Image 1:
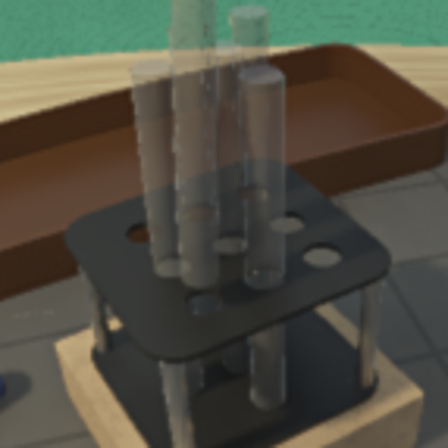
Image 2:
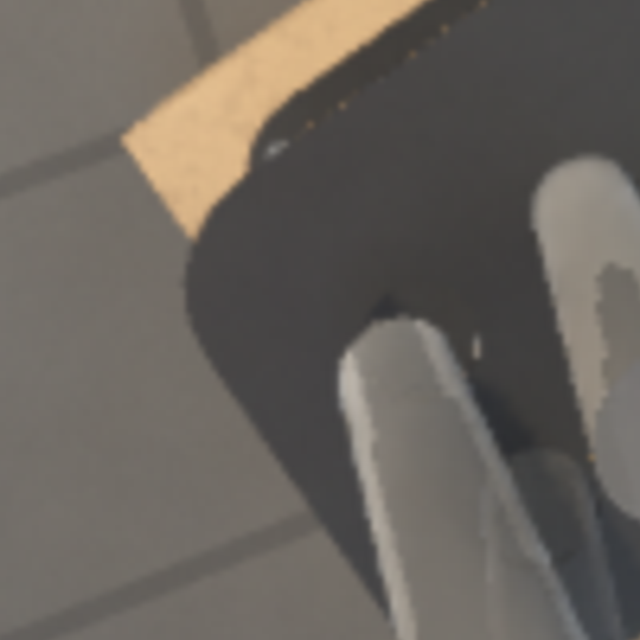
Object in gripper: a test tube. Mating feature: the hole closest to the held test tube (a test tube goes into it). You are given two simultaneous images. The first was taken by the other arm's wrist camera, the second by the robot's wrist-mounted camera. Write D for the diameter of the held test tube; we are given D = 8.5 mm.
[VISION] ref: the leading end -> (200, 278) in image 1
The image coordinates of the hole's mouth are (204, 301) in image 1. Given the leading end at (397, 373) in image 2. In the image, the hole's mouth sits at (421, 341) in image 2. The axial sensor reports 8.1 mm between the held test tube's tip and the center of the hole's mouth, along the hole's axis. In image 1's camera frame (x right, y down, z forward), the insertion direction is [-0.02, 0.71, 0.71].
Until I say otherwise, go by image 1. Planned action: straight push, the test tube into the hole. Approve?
No. Tilt the test tube's tail end 3° left and 7° closer to the camera, pivoting on its leading end. Shift the test tube 0.002 m farther from the camera. Then slide it straight in.
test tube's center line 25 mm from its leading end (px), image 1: (196, 172)
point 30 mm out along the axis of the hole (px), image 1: (194, 189)
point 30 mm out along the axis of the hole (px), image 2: (416, 484)
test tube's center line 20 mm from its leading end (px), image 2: (432, 477)
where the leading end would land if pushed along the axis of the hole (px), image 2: (399, 341)
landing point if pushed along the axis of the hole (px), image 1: (203, 306)
